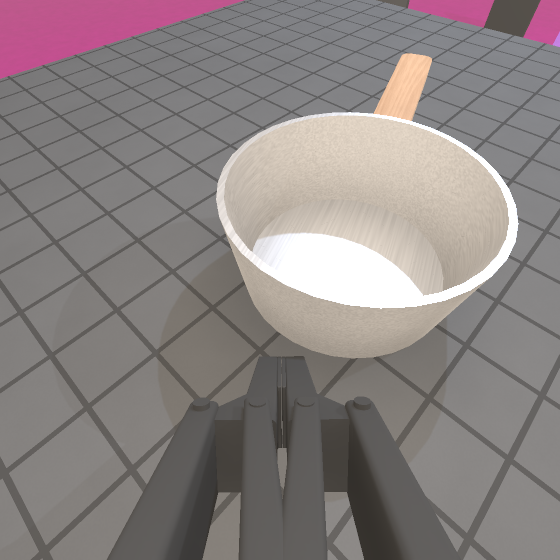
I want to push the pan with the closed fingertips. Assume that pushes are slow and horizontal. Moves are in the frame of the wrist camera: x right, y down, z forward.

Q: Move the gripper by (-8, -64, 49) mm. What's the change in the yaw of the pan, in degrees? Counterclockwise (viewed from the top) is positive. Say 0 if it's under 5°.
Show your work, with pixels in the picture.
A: The push goes from (281, 382) to (265, 232).
In the picture, it goes mostly up.
The center of mass is at (352, 232). Projected to the push's height, it's at (355, 220).
The push's line passes left of the center of mass.
Pushing up, left of the center of mass, turns it clockwise.
Answer: -30

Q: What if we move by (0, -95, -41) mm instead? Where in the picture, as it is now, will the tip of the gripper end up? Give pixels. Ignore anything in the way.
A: (282, 69)

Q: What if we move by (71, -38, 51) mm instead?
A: (415, 282)

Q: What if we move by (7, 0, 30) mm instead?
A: (295, 363)

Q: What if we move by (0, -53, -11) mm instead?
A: (281, 241)

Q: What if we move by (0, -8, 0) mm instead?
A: (281, 360)

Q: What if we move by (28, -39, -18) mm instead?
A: (365, 280)

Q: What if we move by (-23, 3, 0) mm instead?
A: (222, 391)
